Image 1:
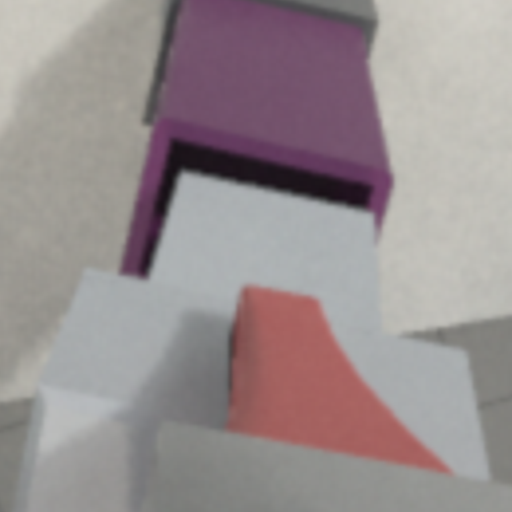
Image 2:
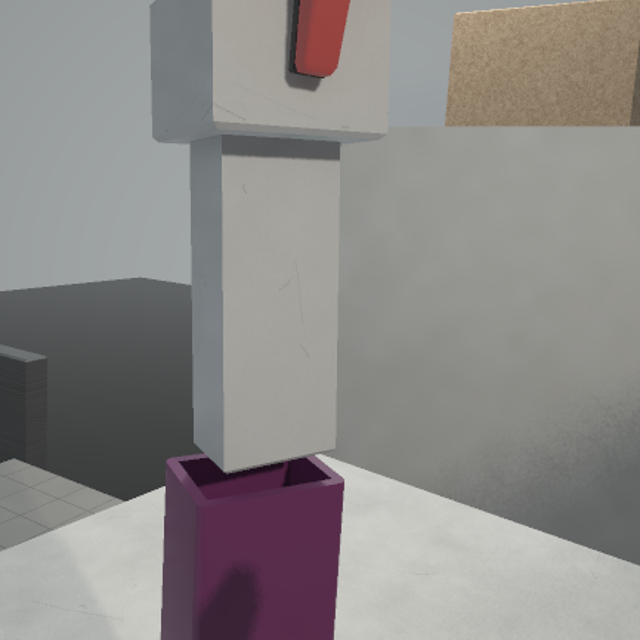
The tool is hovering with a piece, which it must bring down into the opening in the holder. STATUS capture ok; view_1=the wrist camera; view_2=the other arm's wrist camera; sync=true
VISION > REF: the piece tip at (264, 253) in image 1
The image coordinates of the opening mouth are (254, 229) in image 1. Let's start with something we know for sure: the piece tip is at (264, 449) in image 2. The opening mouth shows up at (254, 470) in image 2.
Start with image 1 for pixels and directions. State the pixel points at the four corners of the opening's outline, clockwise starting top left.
(170, 136), (374, 185), (337, 320), (137, 273)

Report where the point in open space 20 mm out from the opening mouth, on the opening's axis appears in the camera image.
(253, 291)

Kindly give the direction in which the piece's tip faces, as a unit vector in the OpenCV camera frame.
[0.07, -0.24, 0.97]

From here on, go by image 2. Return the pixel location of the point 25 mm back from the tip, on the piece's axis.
(264, 324)

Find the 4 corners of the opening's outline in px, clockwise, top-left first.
(178, 461), (291, 445), (332, 478), (207, 500)

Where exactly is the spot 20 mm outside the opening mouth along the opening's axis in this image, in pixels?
(259, 371)

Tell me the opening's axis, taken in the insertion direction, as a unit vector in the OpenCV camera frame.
[-0.06, 0.99, 0.13]

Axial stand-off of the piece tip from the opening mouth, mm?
4.5 mm

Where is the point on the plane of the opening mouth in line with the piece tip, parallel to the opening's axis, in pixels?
(262, 471)

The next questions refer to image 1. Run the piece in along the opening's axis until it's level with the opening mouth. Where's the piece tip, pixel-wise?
(264, 240)

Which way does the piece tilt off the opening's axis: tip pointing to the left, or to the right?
right

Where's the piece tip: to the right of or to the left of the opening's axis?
right

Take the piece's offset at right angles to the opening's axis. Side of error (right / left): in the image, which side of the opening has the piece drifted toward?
Right

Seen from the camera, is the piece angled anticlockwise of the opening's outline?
Yes

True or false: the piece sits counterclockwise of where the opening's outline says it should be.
True.

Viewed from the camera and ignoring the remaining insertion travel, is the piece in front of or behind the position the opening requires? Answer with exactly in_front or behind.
behind

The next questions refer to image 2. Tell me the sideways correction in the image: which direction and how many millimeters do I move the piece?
Left, 1.8 mm

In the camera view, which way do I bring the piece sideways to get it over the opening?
To the left
